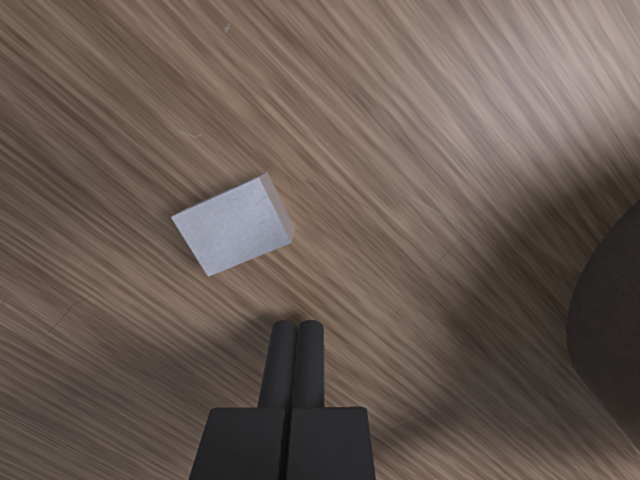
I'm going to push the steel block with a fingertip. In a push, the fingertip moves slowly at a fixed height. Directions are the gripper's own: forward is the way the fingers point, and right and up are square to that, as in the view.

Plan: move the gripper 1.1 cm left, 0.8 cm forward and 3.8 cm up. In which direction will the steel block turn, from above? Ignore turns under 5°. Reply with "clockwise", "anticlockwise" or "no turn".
anticlockwise
